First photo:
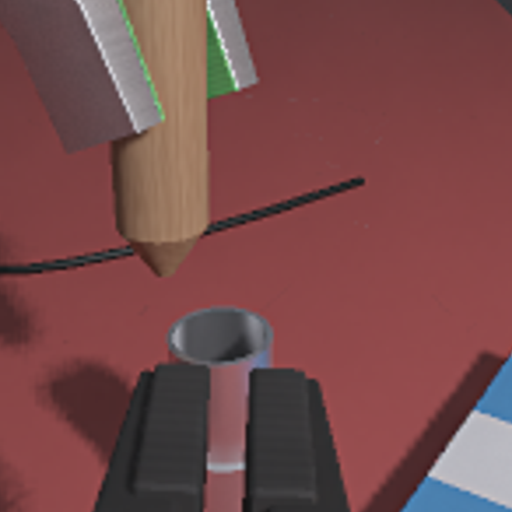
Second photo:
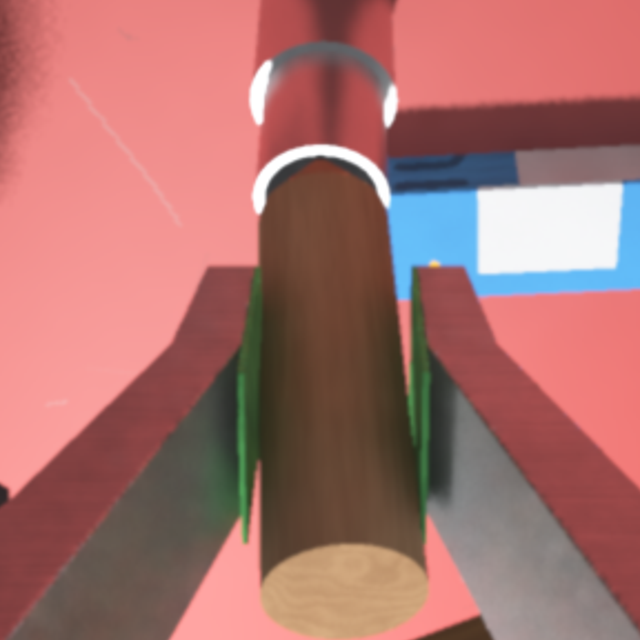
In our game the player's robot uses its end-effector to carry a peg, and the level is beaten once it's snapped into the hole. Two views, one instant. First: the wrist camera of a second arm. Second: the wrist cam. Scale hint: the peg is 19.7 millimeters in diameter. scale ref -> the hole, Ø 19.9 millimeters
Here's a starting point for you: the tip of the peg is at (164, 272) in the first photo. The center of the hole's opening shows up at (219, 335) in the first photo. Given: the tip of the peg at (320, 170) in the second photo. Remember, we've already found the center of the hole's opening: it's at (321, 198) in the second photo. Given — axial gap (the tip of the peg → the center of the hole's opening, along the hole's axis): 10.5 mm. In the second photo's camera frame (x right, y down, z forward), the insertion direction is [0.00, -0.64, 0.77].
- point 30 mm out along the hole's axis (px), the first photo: (212, 208)
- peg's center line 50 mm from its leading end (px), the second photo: (334, 421)
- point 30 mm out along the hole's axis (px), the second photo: (318, 328)
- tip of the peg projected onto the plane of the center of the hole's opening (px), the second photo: (321, 129)
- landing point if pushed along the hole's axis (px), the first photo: (168, 312)

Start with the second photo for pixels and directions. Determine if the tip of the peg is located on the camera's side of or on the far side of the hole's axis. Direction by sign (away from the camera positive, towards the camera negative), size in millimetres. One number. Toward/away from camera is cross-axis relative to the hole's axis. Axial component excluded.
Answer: -15.1

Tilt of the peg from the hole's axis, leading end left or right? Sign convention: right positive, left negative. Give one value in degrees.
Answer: -3

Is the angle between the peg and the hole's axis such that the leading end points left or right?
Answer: left
